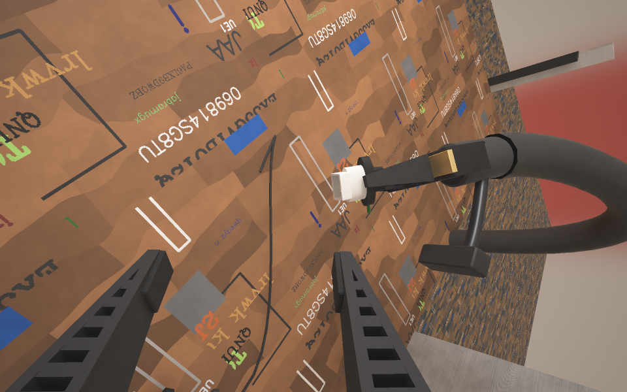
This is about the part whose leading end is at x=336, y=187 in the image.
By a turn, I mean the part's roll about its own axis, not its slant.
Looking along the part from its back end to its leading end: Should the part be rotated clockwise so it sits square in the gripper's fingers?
yes
